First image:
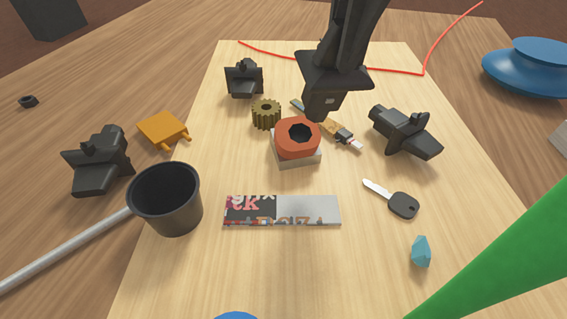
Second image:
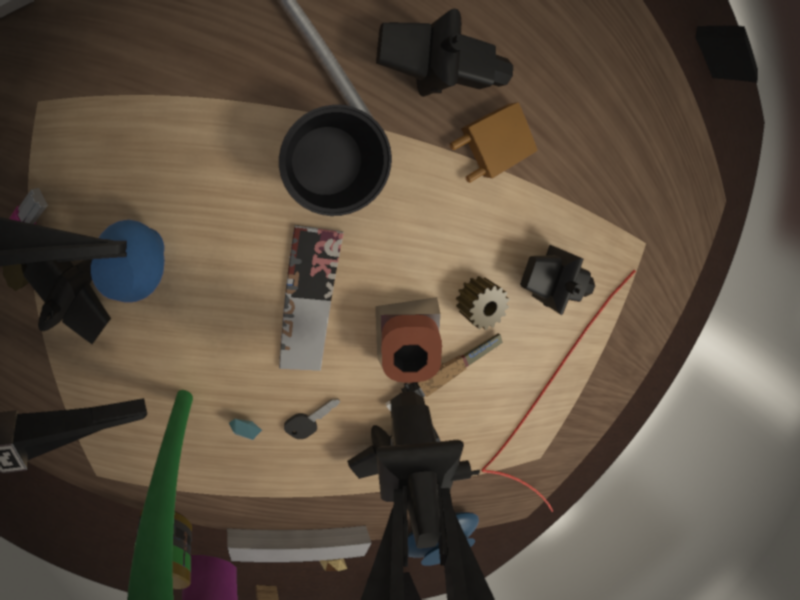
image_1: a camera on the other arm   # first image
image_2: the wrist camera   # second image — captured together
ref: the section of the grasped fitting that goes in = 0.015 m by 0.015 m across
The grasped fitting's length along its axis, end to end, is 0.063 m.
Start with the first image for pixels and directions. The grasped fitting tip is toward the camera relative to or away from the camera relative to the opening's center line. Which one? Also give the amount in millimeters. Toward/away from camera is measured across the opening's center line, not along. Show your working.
The first image: tip at x=315, y=114, opening at x=300, y=132
The second image: tip at x=406, y=402, opening at x=410, y=359
Let g be the gap along the axis, d the offset away from the first image's camera, and s the offset to the right in the first image
s ≈ 6.4 mm
In the first image it looks 14.1 mm out along the axis: 0.55 g + 0.83 d - 0.02 s = 14.1
In the second image it looks -3.8 mm across the axis (right is positive): 0.81 d - 0.58 s = -3.8
Solving: g = 26.0 mm, d = -0.1 mm
So: Toward, 0.1 mm
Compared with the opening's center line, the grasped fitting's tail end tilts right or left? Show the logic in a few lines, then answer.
Tip at x=315, y=114
30 mm back along its center line: x=330, y=79
If it were straight, that would be at x=325, y=82
The difference has a component of 3.9 px right
At about 1.79 px/mm, that's 3.9 / 1.79 = 2.2 mm
Its tail end leans asin(2.2 / 30) = 4° that way, so its tip points left
So: Right
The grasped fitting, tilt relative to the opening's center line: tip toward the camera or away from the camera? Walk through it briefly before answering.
Tip at x=315, y=114
30 mm back along its center line: x=330, y=79
If it were straight, that would be at x=325, y=82
The difference has a component of 4.4 px away from the camera
At about 1.32 px/mm, that's 4.4 / 1.32 = 3.3 mm
Its tail end leans asin(3.3 / 30) = 6° that way, so its tip points toward the camera
So: Toward
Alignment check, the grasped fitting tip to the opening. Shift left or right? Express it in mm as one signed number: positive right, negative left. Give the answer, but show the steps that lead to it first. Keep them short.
Tip at x=315, y=114, opening at x=300, y=132
Gap along the axis ≈ 26.0 mm
Pushed straight in, it lands at x=308, y=135
Its miss has a component of 8.6 px right
Scale that way ≈ 1.34 px/mm
Offset = 8.6 / 1.34 = 6.4 mm
So: -6.4
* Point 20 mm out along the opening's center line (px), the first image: x=304, y=117
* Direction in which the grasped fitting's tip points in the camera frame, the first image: [-0.18, 0.52, 0.83]
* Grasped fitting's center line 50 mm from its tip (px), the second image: x=422, y=506
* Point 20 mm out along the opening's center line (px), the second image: x=413, y=384
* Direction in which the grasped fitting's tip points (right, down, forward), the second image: [-0.10, -0.53, 0.85]
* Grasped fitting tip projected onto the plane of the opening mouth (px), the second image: x=404, y=367
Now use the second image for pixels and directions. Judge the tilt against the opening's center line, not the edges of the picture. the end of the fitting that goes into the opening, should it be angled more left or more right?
right
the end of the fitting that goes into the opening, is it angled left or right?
left
